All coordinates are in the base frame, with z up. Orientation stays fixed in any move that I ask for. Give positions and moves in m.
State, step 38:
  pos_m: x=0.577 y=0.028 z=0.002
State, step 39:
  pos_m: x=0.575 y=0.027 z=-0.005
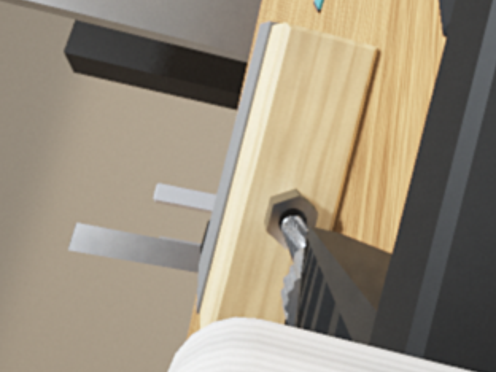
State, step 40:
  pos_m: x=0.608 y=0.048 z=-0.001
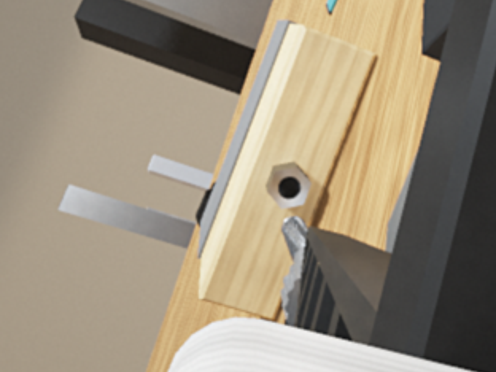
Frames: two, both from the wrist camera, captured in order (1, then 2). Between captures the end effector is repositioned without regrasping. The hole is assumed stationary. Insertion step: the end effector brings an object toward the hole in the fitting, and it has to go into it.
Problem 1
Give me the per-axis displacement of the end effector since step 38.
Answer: x=0.031 y=0.020 z=-0.003
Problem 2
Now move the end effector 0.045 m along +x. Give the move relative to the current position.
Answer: x=0.045 y=0.000 z=0.000
